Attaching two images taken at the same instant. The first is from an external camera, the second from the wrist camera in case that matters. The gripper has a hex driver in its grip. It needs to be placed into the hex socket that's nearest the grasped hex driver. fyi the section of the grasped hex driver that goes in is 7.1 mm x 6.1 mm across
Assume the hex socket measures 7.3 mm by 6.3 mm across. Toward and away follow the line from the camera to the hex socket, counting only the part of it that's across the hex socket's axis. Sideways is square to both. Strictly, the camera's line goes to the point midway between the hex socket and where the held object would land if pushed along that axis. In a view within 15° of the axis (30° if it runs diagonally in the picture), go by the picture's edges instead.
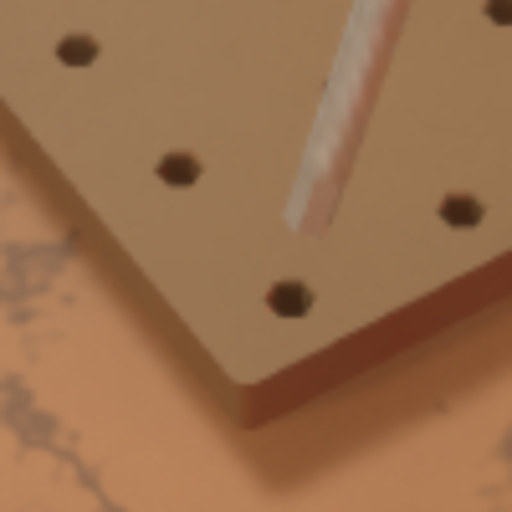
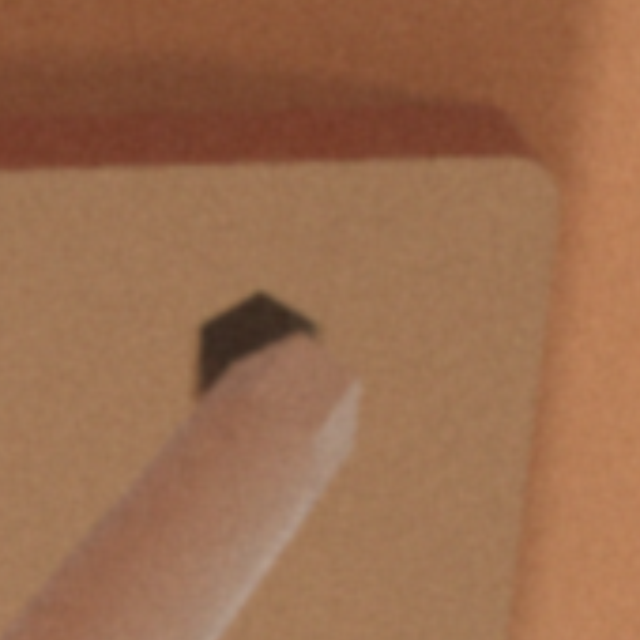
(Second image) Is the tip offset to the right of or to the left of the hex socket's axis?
right

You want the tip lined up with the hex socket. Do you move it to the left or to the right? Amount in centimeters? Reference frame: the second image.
0.1 cm left

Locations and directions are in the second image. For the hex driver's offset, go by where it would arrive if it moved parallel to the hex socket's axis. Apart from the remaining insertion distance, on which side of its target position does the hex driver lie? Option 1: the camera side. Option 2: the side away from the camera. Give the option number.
1

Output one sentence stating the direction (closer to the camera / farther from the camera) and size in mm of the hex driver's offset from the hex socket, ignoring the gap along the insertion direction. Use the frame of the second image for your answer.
The hex driver is 4 mm closer to the camera.

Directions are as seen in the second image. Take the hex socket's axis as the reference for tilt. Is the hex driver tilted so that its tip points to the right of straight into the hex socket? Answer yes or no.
yes

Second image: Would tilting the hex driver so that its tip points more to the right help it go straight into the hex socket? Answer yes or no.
no
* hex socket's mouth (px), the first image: (291,298)
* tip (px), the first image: (306,224)
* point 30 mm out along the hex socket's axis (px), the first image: (286,158)
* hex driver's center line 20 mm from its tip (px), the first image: (346,110)
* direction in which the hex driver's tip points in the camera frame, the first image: [-0.24, 0.69, 0.68]
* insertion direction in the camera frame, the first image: [0.05, 0.58, 0.82]
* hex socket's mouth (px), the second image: (256,359)
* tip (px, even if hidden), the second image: (296,402)
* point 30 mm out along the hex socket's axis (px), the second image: (308,568)
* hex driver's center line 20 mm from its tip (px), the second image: (180,550)
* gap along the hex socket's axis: 2.1 cm
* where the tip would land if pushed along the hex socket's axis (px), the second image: (261,273)
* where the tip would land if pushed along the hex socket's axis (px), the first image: (308,318)
